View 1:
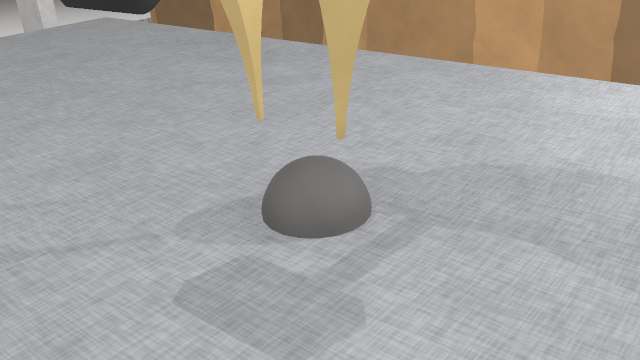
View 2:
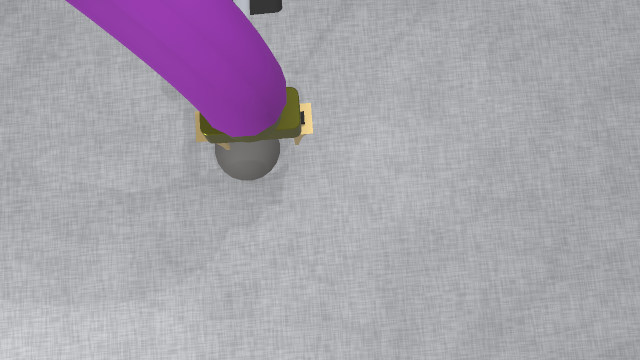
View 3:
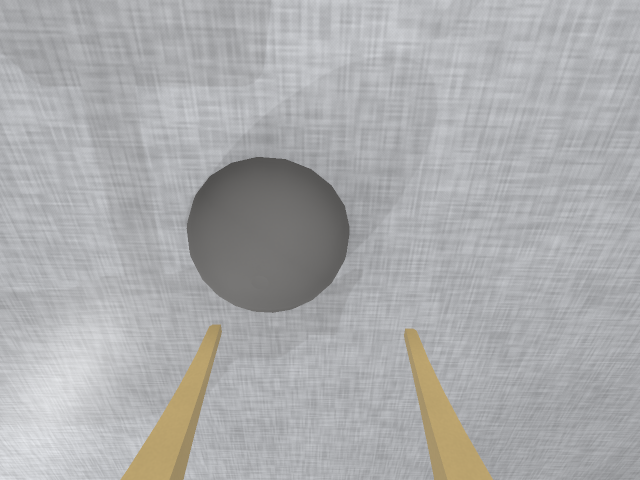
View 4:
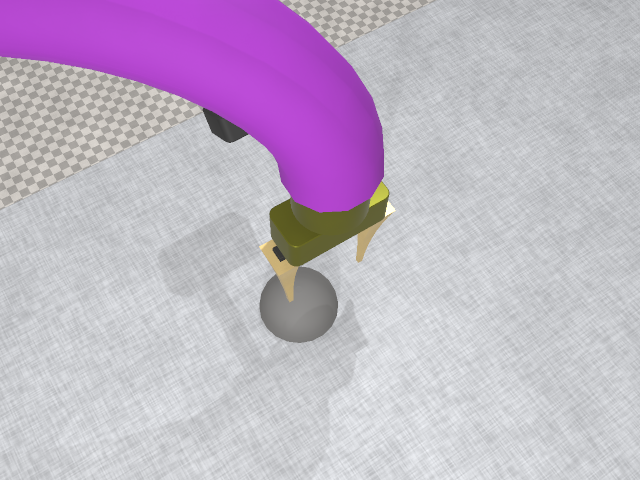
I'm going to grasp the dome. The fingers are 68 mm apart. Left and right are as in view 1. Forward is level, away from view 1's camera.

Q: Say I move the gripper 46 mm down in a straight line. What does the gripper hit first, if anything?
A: The dome
